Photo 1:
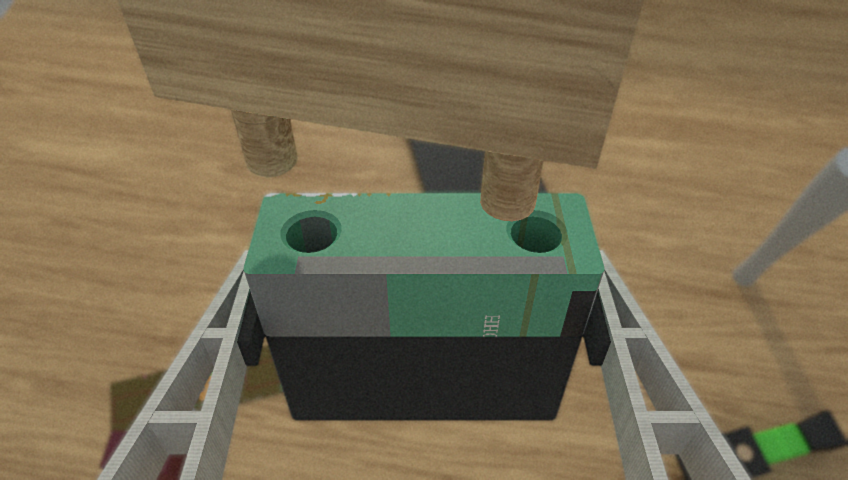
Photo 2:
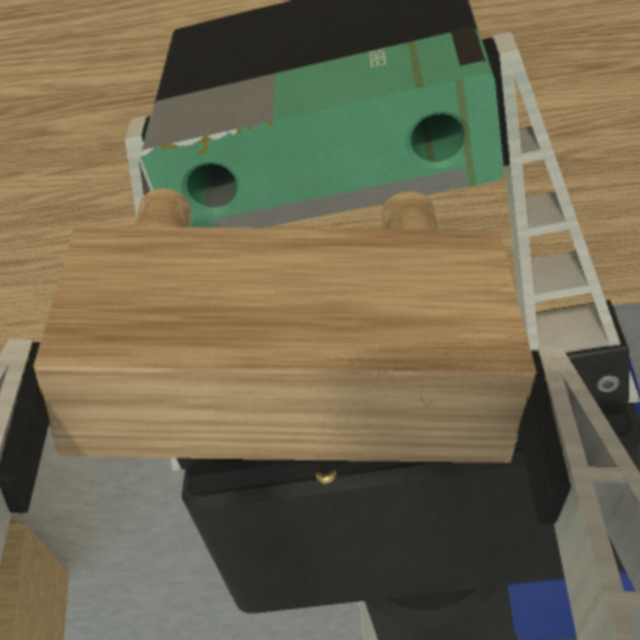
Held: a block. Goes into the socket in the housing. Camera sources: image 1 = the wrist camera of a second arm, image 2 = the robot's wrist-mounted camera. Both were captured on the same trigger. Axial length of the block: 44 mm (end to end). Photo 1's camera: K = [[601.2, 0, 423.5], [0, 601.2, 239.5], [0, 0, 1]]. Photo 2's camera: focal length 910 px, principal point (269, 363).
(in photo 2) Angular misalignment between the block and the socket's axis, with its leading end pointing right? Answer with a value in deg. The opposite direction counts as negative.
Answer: -1
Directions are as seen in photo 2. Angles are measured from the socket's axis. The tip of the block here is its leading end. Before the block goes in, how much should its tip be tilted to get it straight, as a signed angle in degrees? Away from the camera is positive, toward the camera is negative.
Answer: +2°
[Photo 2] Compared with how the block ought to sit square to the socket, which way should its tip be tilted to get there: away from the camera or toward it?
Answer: Away from the camera
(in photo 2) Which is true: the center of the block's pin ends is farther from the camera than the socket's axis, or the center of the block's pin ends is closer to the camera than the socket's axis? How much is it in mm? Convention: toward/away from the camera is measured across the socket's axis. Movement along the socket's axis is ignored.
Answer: Farther, 2 mm
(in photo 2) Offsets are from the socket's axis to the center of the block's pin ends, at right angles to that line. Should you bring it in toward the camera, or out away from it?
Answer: In toward the camera
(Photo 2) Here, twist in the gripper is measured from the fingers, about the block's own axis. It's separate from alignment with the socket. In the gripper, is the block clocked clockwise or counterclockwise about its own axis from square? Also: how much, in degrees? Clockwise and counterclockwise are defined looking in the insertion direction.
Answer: 0°
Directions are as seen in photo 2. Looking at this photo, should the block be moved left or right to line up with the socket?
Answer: It should be moved right.
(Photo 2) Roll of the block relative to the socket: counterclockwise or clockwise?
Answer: Clockwise
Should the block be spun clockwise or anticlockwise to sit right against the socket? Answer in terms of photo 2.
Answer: anticlockwise
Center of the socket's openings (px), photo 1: (423, 230)
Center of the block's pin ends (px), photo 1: (386, 182)
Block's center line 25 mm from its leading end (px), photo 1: (377, 34)
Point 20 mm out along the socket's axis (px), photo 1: (423, 133)
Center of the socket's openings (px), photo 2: (322, 165)
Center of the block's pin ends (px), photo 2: (286, 209)
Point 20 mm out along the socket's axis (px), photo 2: (323, 235)
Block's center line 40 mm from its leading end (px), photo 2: (283, 394)
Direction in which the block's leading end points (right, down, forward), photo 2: [0.02, -0.70, 0.71]
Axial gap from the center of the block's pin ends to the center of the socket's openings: 11 mm
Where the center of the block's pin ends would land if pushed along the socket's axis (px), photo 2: (287, 173)
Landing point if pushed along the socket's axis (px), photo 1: (388, 231)
